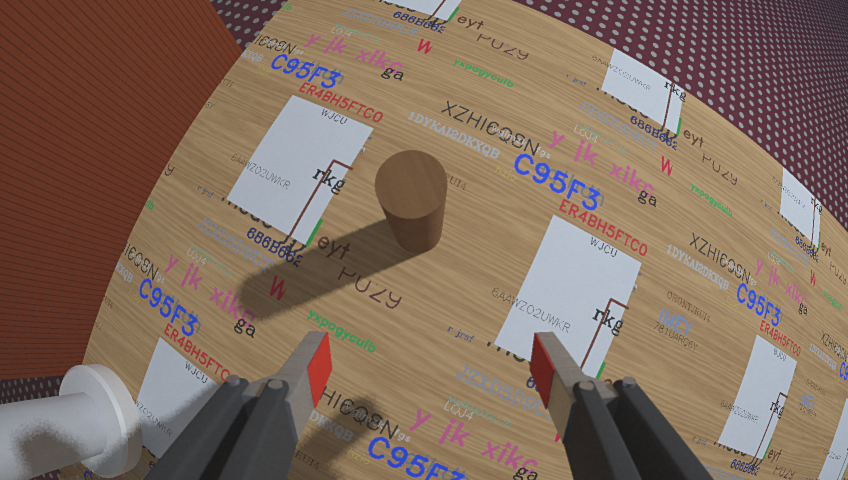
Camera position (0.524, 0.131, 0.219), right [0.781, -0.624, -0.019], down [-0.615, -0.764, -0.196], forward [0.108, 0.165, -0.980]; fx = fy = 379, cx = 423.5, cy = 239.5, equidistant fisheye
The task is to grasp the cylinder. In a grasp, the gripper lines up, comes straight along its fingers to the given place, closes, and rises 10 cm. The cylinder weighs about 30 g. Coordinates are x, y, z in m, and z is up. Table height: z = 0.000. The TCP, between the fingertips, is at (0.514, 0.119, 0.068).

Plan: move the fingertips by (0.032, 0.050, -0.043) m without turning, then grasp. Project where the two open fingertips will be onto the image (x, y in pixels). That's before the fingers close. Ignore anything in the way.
(342, 231) and (494, 231)

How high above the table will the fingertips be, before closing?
0.025 m

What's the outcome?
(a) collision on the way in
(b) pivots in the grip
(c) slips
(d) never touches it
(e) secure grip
e

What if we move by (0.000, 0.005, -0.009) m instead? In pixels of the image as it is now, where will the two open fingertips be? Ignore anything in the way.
(329, 338) and (518, 339)

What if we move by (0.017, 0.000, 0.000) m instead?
(362, 326) and (561, 324)
